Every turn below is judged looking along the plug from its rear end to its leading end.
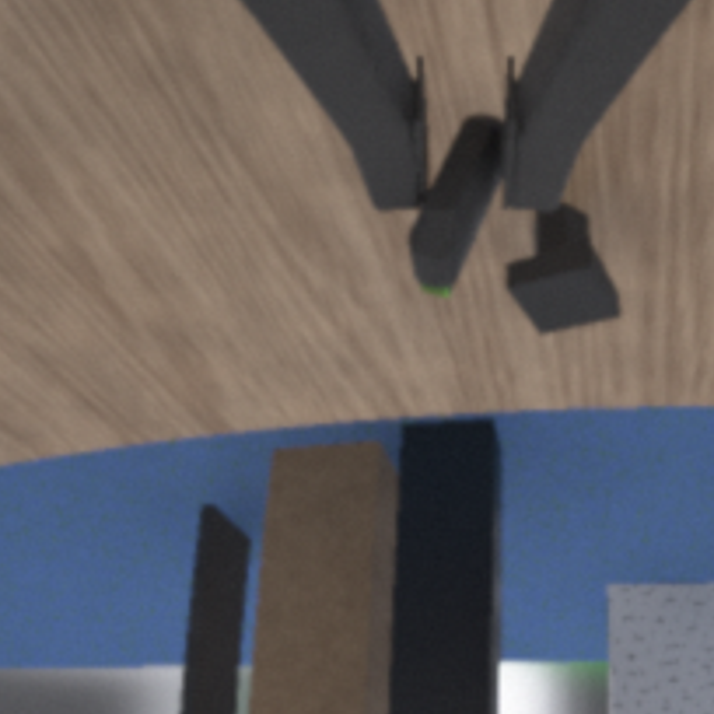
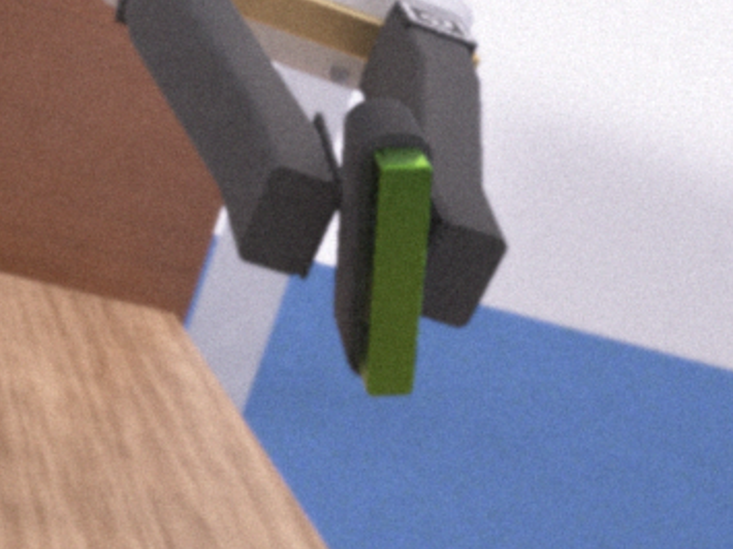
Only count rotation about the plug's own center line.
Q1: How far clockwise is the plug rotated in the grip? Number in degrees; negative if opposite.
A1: 20
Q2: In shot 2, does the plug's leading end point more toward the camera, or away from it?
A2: Toward
